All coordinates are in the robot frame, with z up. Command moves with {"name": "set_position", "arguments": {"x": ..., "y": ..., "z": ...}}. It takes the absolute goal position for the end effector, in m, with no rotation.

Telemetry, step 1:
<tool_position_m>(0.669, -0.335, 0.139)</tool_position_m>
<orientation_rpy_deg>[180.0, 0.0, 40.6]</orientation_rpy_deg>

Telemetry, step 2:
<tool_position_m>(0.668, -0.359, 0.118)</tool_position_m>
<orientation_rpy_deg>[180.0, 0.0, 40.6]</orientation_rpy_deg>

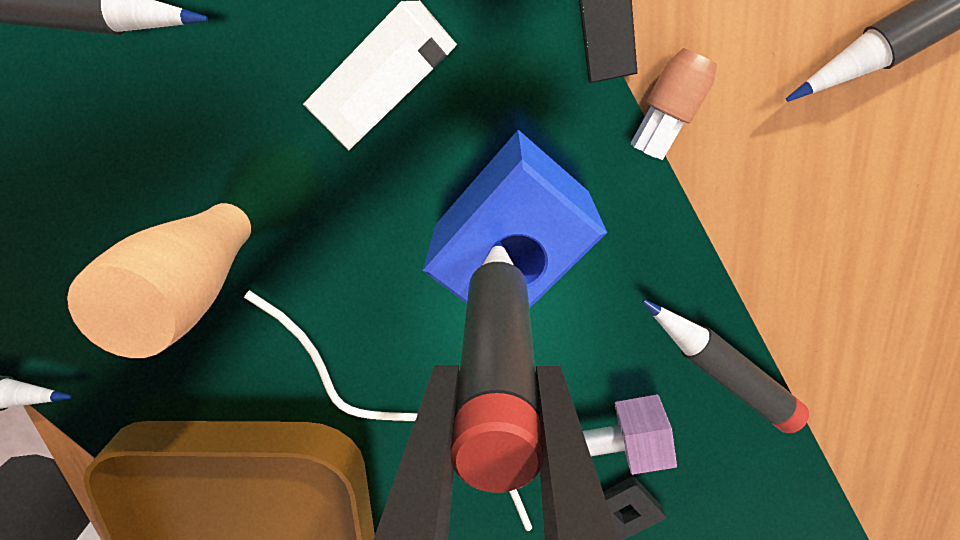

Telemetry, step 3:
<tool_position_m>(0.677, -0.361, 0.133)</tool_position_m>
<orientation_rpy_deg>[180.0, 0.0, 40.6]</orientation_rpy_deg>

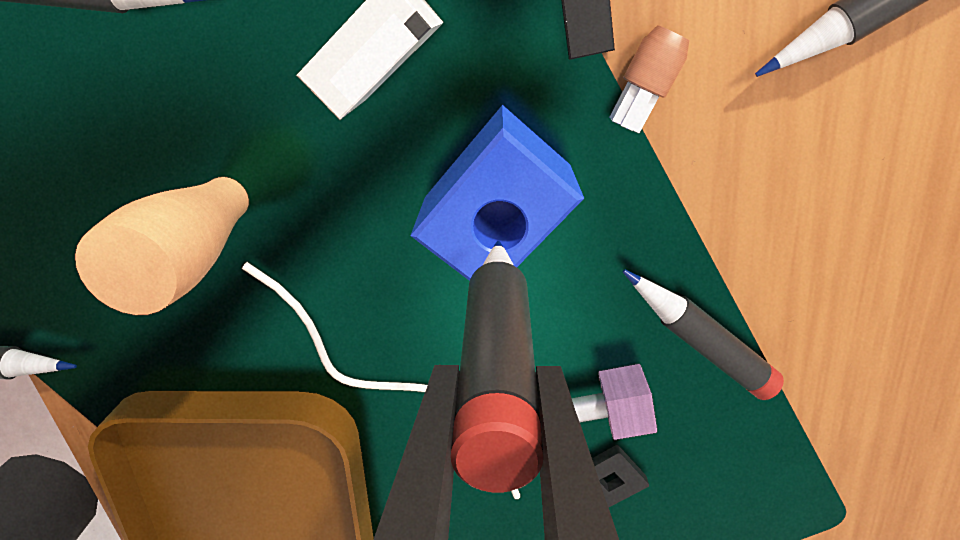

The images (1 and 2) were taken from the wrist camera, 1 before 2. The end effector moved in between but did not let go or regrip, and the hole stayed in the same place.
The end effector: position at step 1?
(0.669, -0.335, 0.139)
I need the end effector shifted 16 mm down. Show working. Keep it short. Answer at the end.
Now at (0.677, -0.361, 0.133)
Move by (0.000, 0.000, -0.016)
x: 0.677 + 0.000 = 0.677
y: -0.361 + 0.000 = -0.361
z: 0.133 - 0.016 = 0.117
Answer: {"name": "set_position", "arguments": {"x": 0.677, "y": -0.361, "z": 0.117}}
